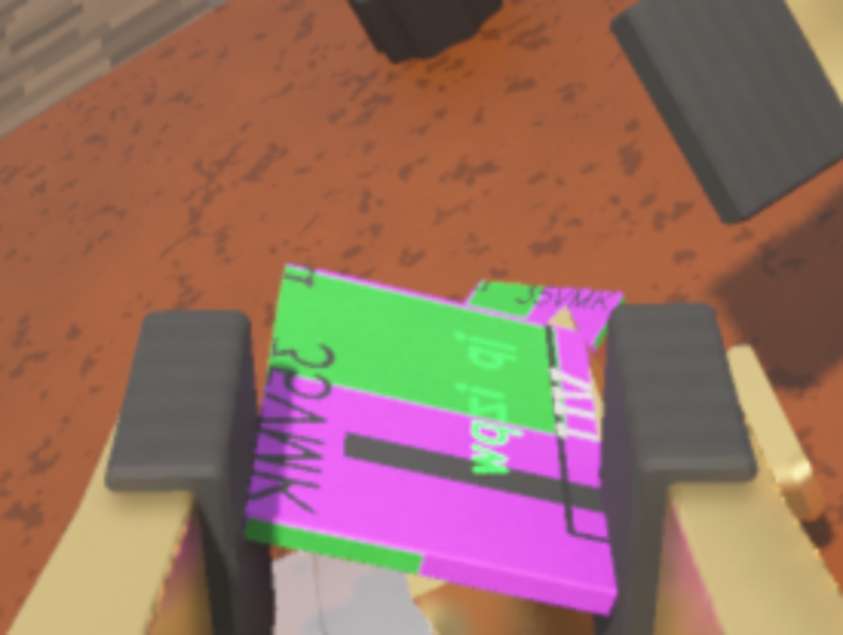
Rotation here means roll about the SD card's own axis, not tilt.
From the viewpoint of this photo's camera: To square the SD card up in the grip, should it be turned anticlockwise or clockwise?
anticlockwise
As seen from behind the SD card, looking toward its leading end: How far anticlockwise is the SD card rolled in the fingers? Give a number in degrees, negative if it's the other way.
-16
